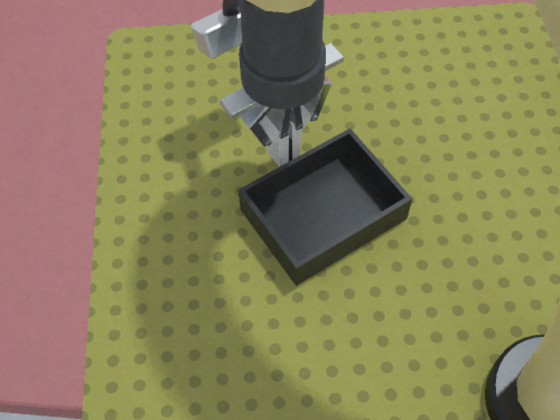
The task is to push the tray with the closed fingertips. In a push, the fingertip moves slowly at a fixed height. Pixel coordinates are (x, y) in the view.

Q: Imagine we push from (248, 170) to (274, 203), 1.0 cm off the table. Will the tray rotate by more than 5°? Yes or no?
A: Yes
